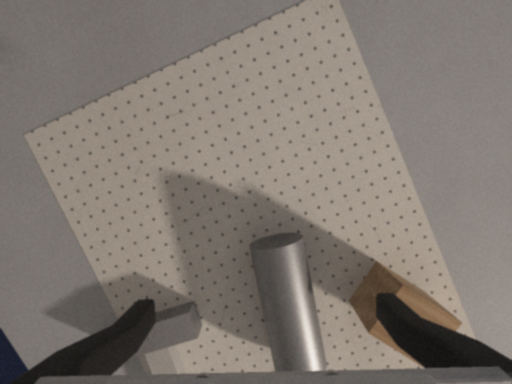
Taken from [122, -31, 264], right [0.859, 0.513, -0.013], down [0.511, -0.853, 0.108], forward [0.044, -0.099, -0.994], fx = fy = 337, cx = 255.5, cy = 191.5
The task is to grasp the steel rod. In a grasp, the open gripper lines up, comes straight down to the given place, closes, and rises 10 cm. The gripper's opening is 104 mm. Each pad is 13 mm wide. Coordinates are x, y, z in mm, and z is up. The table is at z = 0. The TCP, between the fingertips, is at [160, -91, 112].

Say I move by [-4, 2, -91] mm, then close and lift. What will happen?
It slips out of the fingers as they lift.
